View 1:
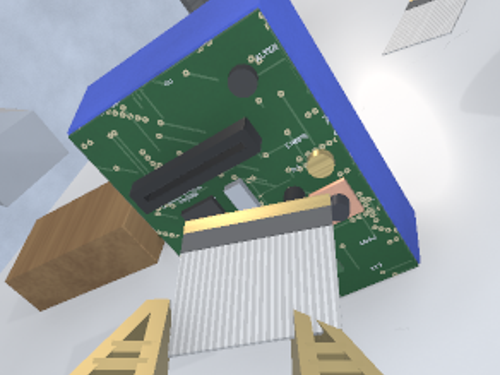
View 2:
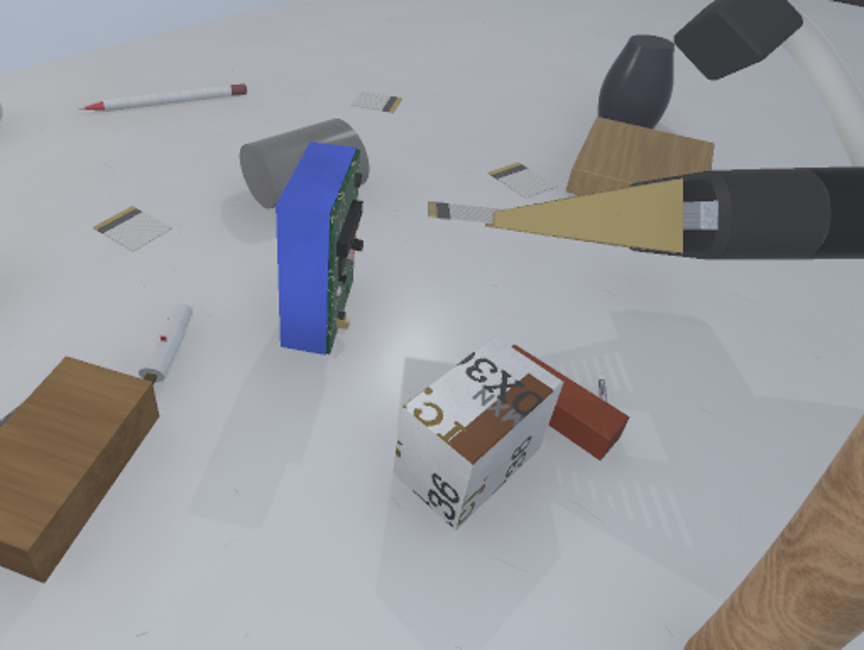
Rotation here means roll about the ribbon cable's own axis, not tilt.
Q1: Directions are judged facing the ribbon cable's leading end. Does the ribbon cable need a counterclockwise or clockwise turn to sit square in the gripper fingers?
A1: Counterclockwise
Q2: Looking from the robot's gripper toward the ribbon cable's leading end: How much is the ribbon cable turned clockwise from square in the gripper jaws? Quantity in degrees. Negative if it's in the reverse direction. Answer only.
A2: -14.6
